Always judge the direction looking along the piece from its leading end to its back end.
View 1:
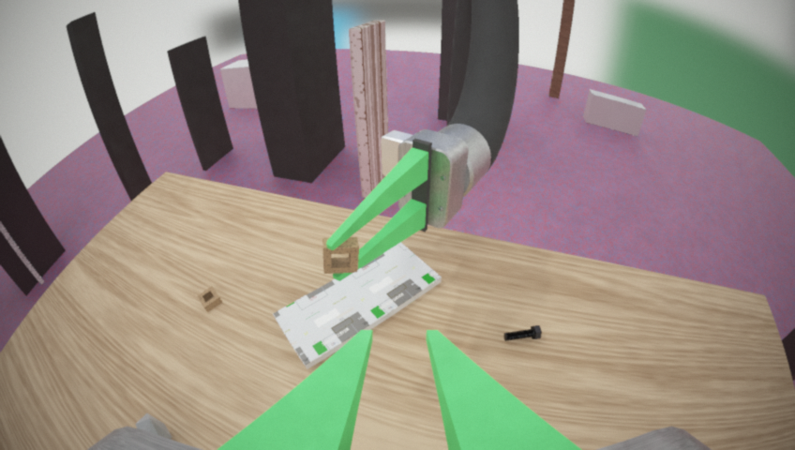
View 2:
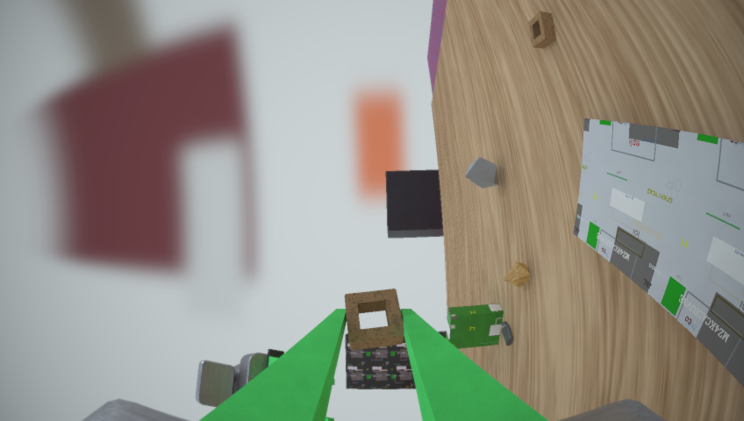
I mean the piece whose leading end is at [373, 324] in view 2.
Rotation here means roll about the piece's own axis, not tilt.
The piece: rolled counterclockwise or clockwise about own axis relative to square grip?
Clockwise
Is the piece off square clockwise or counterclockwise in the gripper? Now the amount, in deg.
Clockwise, 7 degrees
